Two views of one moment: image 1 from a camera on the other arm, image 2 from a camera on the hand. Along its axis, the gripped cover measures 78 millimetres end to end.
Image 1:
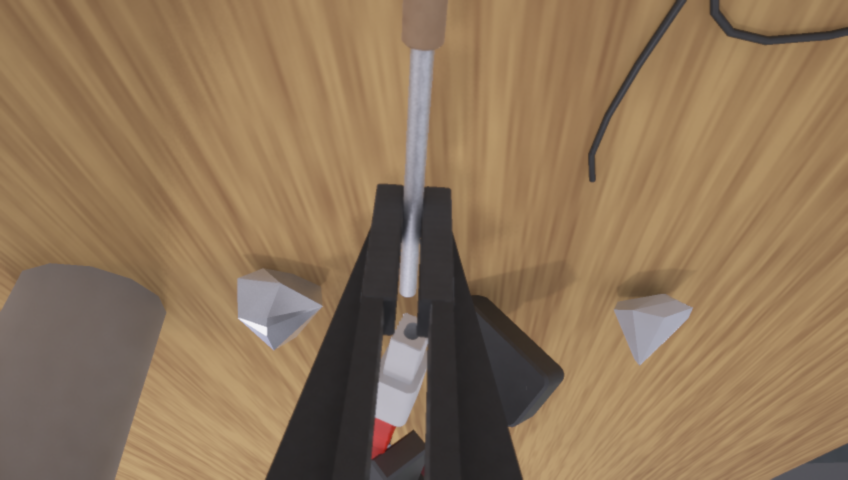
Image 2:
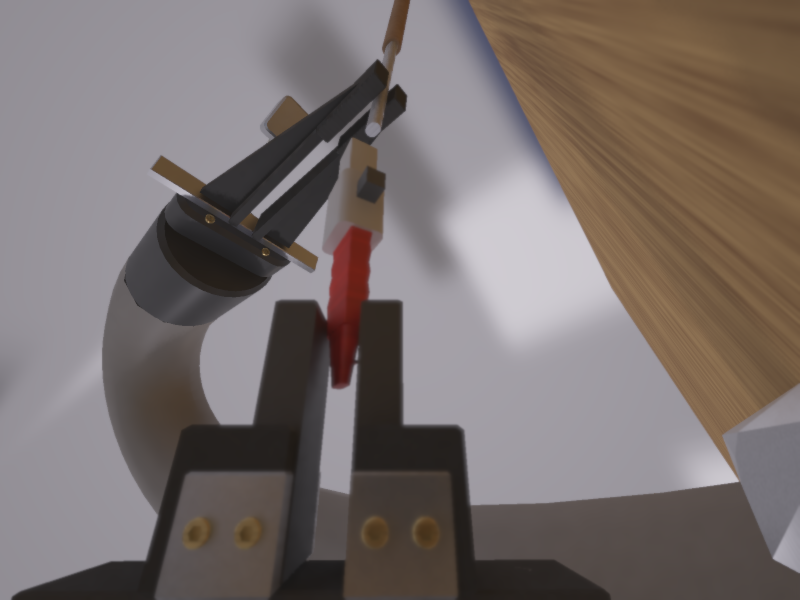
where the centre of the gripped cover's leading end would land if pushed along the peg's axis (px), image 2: [365, 128]
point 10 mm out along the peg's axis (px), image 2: [369, 146]
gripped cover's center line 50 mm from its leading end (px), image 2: [348, 283]
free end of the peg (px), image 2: [373, 129]
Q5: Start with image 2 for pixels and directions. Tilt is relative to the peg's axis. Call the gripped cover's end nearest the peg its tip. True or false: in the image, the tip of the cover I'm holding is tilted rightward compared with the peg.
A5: False
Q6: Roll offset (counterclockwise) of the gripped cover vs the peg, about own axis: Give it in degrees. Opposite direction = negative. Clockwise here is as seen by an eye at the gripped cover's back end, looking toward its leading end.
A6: +16
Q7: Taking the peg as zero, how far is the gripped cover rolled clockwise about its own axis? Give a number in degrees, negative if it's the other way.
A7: -16
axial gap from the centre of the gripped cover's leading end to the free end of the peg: 15.5 mm
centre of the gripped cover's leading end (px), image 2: [358, 155]
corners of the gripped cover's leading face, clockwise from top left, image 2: [352, 136], [378, 148], [364, 171], [339, 161]
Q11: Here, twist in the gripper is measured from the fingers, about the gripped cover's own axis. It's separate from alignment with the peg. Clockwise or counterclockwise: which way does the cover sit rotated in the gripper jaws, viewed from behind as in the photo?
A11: Clockwise
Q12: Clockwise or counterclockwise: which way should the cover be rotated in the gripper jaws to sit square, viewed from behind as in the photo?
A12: Counterclockwise
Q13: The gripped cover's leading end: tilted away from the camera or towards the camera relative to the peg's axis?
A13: towards
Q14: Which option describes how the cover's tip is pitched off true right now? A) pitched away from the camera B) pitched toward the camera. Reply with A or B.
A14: B
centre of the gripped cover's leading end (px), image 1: [412, 331]
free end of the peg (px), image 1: [408, 288]
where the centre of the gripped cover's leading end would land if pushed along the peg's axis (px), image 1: [415, 294]
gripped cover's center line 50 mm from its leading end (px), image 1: [387, 419]
